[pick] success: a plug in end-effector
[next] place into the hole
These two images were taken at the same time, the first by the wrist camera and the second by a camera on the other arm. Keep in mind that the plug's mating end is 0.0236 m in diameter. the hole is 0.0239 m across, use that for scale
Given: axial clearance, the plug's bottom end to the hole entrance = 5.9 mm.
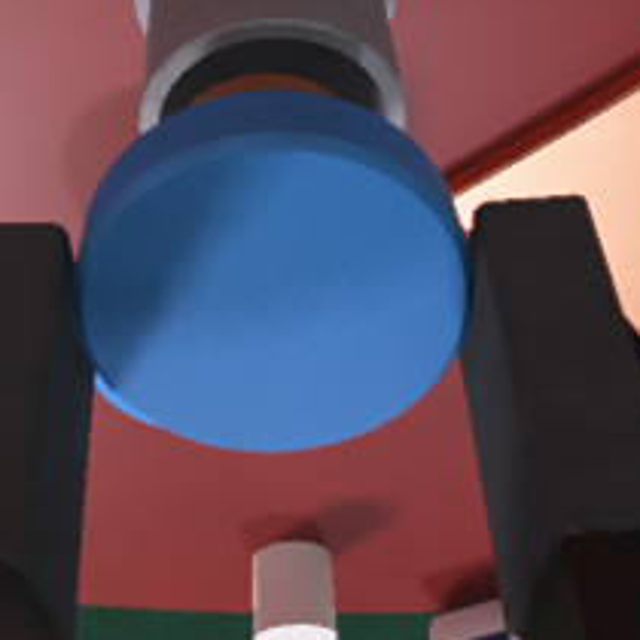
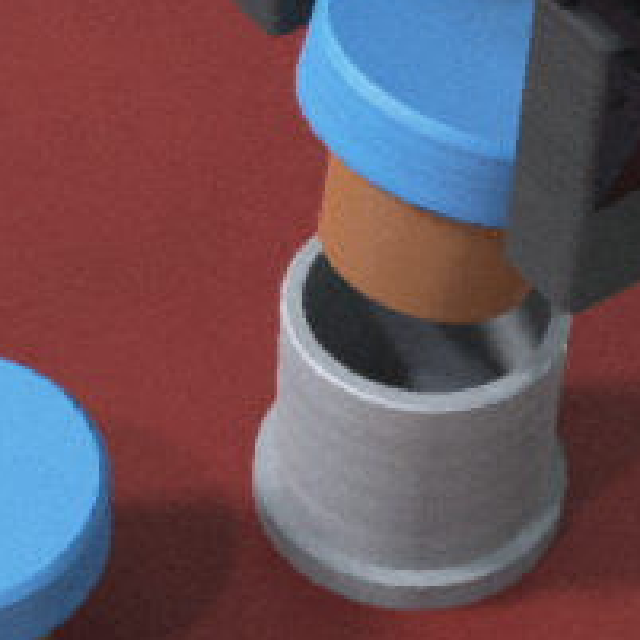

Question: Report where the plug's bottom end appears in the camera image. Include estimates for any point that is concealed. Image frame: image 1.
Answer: [266, 168]

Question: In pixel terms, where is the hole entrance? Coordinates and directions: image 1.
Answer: [273, 129]

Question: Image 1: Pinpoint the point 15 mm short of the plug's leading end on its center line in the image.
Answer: [271, 254]

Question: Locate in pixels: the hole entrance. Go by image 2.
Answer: [426, 301]

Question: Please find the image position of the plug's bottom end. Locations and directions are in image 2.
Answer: [425, 251]

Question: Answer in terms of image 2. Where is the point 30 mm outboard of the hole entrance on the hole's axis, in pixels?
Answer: [450, 65]

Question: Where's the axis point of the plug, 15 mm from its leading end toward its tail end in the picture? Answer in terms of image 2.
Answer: [468, 124]

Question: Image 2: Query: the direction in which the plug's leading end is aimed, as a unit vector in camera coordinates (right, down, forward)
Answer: [-0.23, 0.75, 0.63]

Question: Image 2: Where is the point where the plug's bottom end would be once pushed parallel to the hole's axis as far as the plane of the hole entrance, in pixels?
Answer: [421, 295]

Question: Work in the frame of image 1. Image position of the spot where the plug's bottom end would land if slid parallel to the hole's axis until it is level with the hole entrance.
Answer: [264, 129]

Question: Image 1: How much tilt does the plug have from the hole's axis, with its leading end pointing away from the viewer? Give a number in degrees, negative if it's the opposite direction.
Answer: 14

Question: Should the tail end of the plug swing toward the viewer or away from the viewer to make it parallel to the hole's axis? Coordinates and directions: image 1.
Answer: away

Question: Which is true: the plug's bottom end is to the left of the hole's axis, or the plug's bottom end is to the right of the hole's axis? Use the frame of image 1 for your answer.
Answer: left

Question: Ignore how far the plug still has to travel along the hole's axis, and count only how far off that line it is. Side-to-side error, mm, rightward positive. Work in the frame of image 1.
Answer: -0.9 mm
